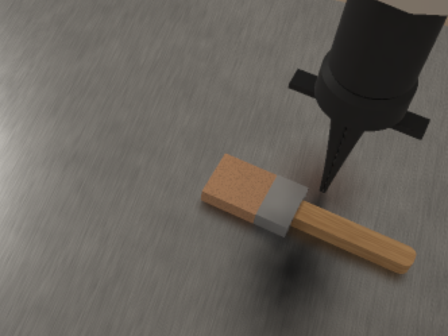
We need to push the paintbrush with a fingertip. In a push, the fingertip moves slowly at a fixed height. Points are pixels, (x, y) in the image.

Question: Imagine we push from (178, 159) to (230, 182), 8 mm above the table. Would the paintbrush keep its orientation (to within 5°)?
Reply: Yes

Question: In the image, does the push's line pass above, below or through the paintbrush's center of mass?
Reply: Through it

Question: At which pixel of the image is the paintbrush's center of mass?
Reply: (292, 210)

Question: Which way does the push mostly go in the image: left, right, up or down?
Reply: right
